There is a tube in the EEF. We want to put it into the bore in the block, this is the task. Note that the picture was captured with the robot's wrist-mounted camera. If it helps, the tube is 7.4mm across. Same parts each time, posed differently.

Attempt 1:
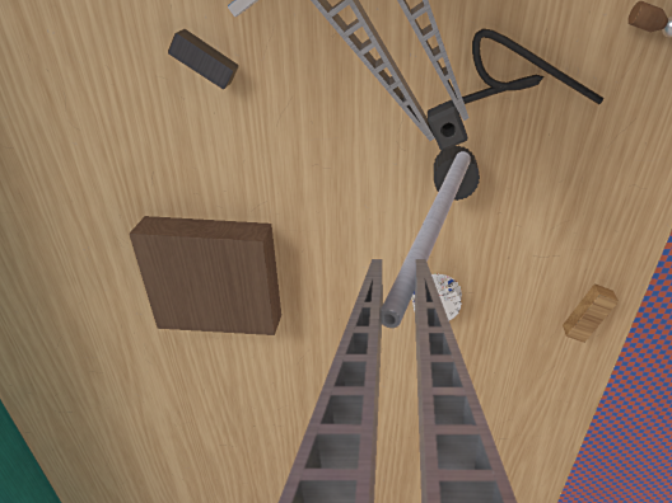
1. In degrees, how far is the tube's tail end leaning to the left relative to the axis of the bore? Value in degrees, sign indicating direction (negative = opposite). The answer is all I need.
15
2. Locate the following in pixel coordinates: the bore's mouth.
[448, 130]
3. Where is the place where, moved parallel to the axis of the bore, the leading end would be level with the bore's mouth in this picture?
[455, 131]
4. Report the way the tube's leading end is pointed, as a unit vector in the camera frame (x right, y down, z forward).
[0.27, -0.58, 0.77]

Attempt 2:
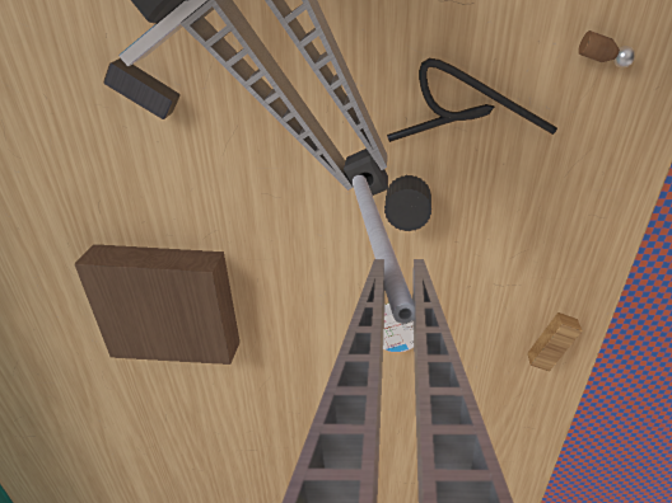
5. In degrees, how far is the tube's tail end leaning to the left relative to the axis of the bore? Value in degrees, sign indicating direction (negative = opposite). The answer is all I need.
-9
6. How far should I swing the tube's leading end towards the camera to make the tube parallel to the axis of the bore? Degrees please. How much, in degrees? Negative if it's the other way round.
7
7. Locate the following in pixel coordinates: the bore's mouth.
[366, 179]
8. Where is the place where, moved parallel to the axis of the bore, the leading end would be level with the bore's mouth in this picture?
[360, 175]
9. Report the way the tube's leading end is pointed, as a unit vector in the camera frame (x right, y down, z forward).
[-0.17, -0.49, 0.85]

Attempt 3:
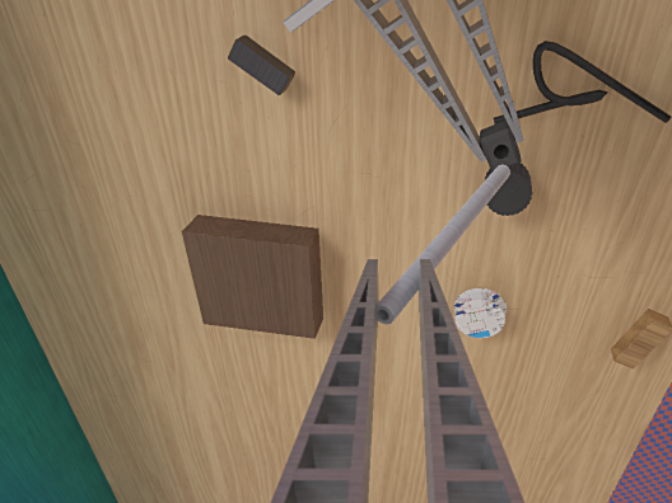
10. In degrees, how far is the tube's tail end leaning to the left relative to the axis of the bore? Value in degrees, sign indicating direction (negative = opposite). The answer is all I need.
19
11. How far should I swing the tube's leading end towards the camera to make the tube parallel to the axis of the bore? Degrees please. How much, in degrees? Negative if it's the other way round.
6
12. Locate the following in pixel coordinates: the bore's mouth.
[501, 152]
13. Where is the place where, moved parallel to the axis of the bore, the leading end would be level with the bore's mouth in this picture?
[499, 149]
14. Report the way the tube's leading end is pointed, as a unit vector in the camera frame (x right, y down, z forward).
[0.44, -0.51, 0.74]

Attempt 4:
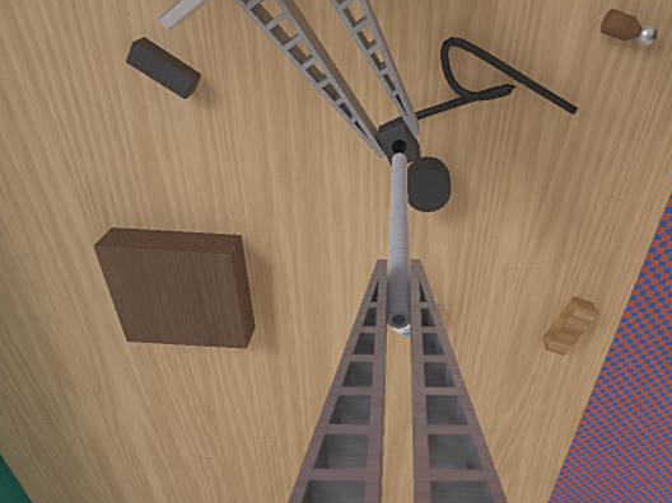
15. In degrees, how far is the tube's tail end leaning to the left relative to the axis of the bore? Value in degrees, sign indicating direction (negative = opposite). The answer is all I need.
0
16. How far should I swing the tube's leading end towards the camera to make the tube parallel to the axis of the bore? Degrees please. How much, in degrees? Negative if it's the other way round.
0
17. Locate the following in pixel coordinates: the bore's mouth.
[399, 147]
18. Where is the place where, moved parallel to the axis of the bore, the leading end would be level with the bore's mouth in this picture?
[399, 147]
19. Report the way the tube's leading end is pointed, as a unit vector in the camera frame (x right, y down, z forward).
[0.01, -0.59, 0.81]

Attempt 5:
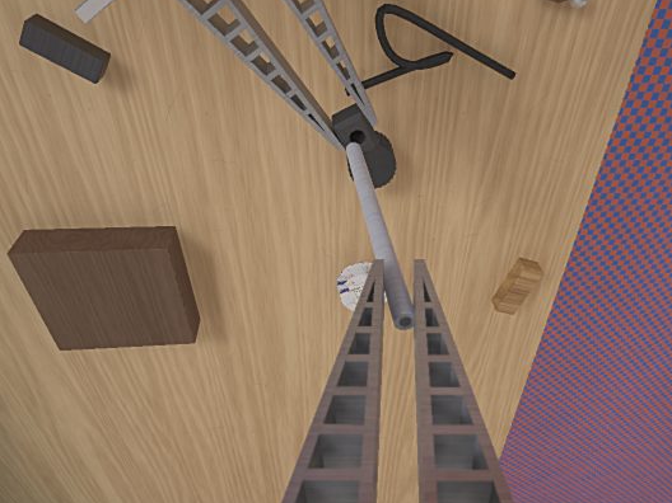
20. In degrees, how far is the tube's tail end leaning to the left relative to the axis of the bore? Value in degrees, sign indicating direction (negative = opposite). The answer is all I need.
-2
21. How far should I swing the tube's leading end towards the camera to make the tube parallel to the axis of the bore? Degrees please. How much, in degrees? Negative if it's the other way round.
1
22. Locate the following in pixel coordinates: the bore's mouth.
[357, 138]
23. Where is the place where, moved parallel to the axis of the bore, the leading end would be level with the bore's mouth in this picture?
[351, 141]
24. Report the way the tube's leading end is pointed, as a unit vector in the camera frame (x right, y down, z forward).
[-0.19, -0.62, 0.76]

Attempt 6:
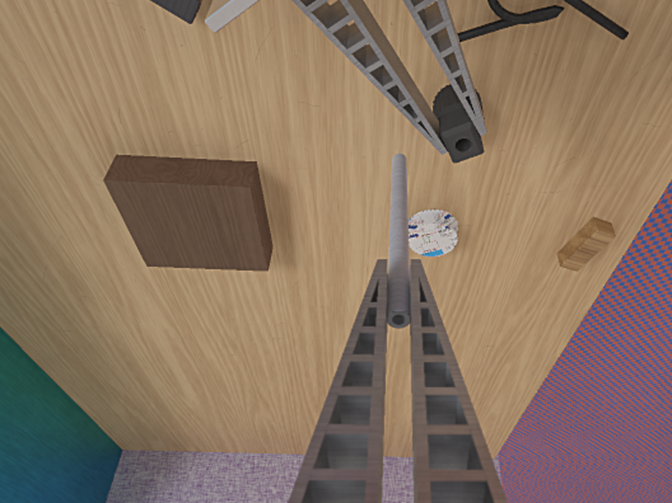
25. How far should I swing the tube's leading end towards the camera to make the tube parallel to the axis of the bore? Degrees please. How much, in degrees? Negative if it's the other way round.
17
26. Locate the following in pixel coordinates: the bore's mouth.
[463, 145]
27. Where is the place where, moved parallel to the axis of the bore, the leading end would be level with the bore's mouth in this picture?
[399, 154]
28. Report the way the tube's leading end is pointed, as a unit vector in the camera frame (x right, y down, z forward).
[0.01, -0.59, 0.81]

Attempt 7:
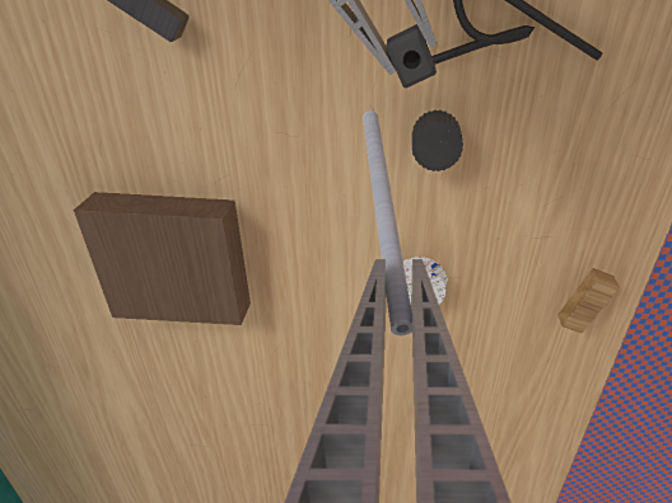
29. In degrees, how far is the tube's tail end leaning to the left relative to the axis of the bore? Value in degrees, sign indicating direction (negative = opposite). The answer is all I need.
-7
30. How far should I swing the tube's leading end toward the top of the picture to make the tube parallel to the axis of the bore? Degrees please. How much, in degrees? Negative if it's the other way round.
-12
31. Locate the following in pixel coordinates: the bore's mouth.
[412, 60]
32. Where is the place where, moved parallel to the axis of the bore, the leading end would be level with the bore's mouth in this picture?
[371, 114]
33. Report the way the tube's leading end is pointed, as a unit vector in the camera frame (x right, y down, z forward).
[-0.11, -0.73, 0.67]

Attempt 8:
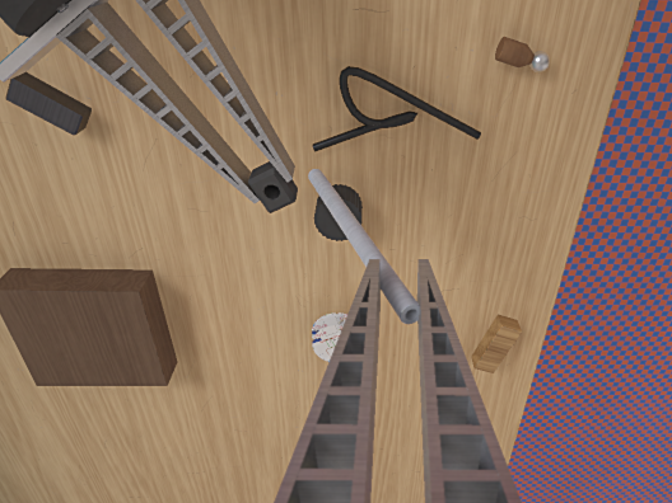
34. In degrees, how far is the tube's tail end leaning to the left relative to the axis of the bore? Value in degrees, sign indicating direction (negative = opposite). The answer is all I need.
-15
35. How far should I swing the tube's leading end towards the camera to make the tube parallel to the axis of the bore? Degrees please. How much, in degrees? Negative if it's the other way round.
7
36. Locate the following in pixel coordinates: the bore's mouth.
[272, 192]
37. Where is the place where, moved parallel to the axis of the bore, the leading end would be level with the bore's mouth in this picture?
[316, 171]
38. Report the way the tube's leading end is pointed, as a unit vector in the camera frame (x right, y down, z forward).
[-0.35, -0.51, 0.79]
